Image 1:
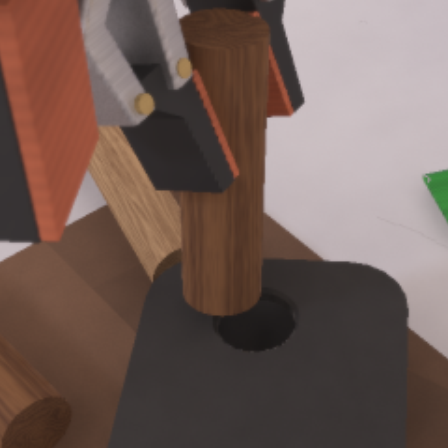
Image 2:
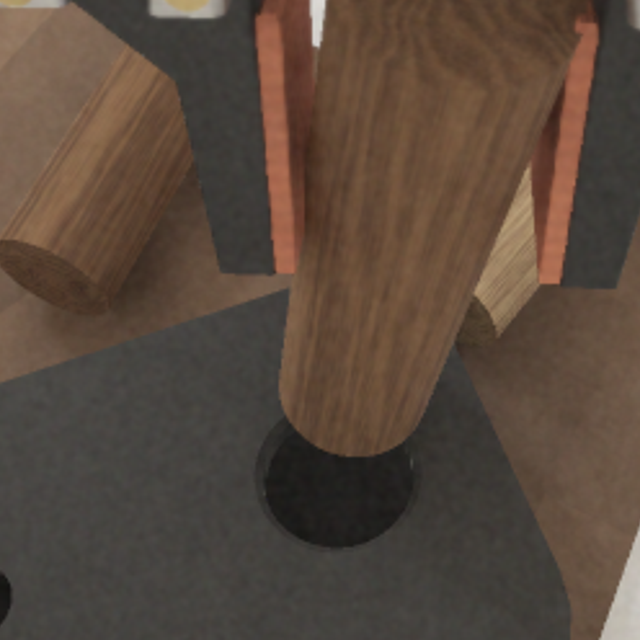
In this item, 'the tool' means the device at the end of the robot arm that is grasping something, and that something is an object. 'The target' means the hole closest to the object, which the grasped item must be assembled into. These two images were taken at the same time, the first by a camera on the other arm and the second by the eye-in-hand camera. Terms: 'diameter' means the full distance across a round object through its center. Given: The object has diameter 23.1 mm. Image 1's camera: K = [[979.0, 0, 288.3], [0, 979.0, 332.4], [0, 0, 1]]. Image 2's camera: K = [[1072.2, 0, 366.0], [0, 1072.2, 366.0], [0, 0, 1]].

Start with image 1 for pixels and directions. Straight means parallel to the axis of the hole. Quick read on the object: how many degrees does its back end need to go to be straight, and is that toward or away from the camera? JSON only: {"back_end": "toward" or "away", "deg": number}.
{"back_end": "toward", "deg": 7}
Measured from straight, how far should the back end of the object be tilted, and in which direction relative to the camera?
7°, toward the camera
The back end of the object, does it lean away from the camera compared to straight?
Yes
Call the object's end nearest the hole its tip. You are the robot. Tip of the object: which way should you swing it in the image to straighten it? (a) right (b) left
a
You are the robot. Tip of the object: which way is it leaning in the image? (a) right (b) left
b
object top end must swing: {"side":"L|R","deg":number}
{"side":"L","deg":5}
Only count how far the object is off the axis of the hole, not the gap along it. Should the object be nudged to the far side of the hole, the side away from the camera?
No
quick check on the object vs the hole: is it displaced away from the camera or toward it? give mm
away from the camera, 8.6 mm
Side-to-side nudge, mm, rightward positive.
9.1 mm
